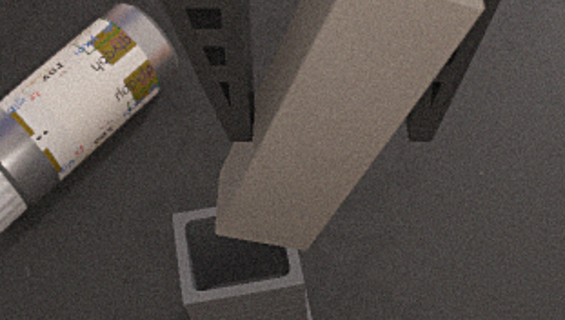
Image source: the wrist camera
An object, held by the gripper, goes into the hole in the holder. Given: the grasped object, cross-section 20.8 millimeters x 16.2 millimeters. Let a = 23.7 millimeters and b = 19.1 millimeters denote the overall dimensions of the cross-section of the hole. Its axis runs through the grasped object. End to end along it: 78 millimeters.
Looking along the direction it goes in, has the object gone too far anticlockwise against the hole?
No
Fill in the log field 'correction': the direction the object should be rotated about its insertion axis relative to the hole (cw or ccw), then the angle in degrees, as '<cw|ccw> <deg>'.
ccw 12
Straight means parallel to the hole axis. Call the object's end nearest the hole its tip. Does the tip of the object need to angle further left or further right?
Further right
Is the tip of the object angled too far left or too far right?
Too far left
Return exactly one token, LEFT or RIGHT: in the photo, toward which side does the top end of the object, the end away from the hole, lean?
RIGHT
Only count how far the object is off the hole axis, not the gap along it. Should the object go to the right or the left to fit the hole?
It should go to the left.
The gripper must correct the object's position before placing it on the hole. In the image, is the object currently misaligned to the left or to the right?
To the right
